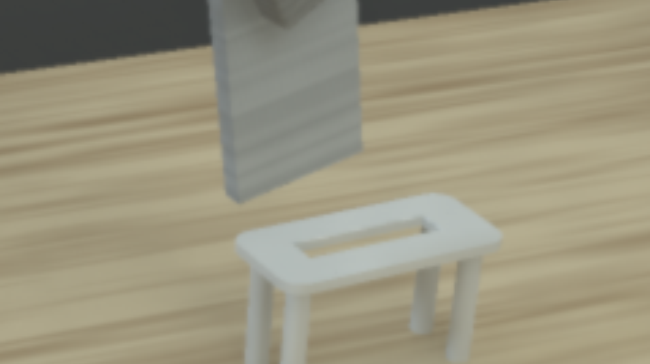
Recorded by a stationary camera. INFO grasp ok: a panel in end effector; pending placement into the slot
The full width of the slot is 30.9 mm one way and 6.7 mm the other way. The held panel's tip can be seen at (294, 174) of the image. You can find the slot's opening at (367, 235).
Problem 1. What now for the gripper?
Tilt the panel's rear end 6.9° to the right and 6.0° away from the viewer, pivoting on its leading end. Twist it 4.9° clockwise, as seen from its rear end. Move the panel 15 mm to the right and 17 mm away from the viewer. Then slide it straight in.
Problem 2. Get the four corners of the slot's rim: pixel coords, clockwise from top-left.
(293, 243), (422, 215), (440, 228), (310, 257)
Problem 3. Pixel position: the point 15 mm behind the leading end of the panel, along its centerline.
(290, 102)
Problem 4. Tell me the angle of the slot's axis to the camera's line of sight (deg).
64.3
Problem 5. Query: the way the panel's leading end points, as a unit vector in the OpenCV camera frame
[0.09, 0.73, 0.67]
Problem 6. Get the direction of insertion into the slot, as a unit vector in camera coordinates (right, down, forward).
[-0.04, 0.80, 0.60]
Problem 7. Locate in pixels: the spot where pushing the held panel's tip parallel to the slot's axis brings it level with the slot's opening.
(287, 269)
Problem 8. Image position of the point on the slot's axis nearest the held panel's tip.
(377, 142)
